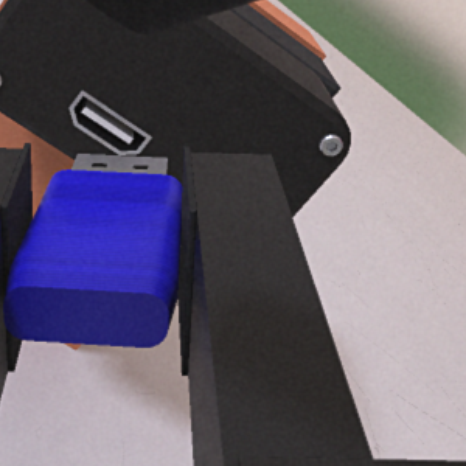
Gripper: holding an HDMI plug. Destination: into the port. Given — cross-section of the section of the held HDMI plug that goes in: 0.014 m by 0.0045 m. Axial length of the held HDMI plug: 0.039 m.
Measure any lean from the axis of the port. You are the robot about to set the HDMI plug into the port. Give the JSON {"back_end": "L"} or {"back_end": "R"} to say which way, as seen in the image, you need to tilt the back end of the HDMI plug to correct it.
{"back_end": "R"}

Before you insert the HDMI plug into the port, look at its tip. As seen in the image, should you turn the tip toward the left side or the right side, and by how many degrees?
The left side, 4 degrees

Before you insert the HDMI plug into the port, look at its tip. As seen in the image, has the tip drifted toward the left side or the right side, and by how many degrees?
The right side, 4 degrees

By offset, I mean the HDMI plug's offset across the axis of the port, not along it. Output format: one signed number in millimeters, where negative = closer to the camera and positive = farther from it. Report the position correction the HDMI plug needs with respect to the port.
4.9

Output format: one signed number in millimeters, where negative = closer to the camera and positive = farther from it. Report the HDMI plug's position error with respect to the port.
-4.9

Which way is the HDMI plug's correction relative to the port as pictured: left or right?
Left

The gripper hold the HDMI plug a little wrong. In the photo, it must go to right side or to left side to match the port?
Left side

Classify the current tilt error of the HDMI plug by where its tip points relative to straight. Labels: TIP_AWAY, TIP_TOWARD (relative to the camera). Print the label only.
TIP_AWAY

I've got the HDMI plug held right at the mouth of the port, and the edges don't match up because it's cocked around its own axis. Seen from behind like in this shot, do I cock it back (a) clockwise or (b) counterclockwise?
a

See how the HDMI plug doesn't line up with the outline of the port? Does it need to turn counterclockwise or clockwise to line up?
clockwise
